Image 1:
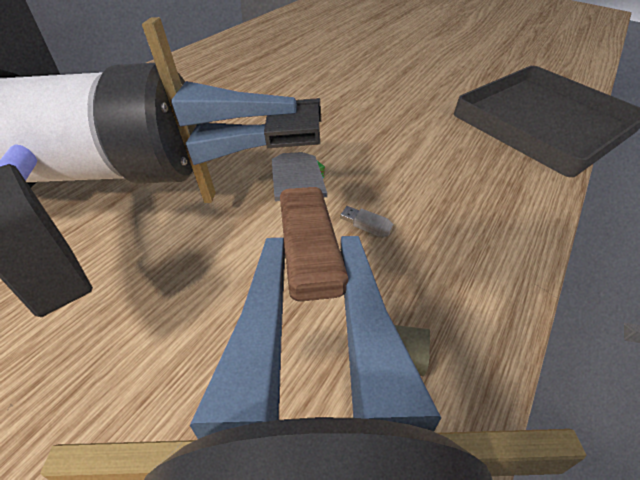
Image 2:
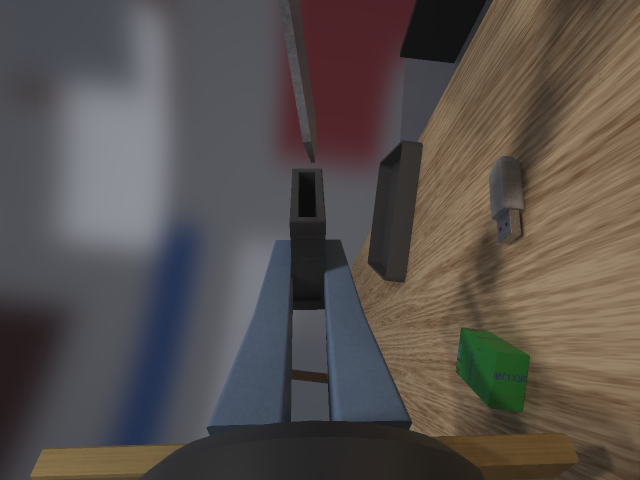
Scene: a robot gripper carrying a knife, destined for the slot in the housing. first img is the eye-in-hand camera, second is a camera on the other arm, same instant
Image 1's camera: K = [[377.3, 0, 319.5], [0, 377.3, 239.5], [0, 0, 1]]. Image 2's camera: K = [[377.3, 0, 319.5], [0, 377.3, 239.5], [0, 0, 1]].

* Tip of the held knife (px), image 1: x=292, y=153
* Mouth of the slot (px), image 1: x=292, y=138
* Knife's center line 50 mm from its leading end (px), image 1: x=301, y=197
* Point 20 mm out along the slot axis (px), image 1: x=291, y=158
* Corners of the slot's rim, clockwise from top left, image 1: x=269, y=136, x=315, y=132, x=315, y=141, x=270, y=144
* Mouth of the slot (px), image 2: x=307, y=192
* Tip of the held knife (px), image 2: x=314, y=155
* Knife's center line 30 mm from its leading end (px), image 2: x=295, y=38
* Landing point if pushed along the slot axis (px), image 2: x=314, y=192
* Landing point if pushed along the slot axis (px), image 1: x=293, y=142
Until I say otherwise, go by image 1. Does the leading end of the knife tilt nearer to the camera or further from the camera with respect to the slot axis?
Further
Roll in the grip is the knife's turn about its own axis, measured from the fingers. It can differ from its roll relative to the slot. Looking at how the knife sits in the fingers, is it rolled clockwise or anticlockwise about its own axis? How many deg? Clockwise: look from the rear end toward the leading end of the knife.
Anticlockwise, 0.5°
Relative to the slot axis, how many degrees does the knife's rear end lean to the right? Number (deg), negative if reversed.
+5.1
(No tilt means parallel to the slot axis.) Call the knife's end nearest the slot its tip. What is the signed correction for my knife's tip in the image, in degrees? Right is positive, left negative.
5.1°
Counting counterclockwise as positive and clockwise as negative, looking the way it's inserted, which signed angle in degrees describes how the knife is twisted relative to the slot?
-3.8°
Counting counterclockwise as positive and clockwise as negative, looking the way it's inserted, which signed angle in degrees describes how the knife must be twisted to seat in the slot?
3.8°
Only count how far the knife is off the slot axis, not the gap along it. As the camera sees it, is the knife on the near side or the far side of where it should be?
the far side
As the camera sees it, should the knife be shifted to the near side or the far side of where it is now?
the near side
